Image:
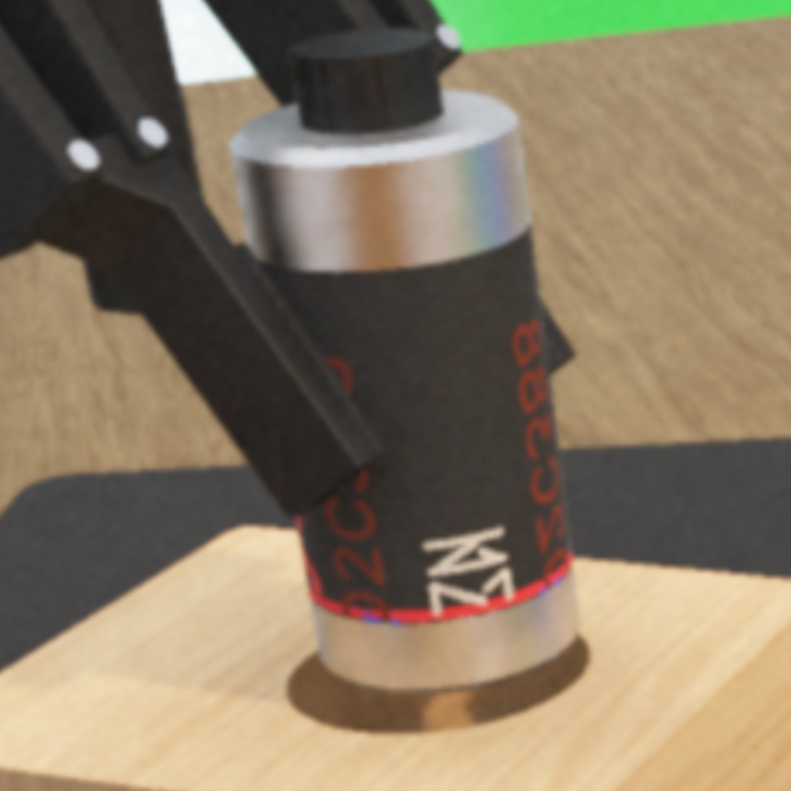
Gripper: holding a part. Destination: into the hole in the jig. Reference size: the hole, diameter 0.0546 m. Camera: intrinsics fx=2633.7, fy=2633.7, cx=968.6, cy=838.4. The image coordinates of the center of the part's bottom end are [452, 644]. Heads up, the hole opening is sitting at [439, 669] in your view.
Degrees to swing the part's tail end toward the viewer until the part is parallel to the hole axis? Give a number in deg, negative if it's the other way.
0

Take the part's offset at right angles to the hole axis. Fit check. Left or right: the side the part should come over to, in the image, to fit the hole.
Left
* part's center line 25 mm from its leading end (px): [432, 513]
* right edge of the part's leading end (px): [569, 629]
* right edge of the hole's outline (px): [590, 649]
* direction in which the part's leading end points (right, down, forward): [0.05, 0.88, 0.47]
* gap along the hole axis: 4.5 mm
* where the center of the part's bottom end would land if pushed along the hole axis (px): [455, 667]
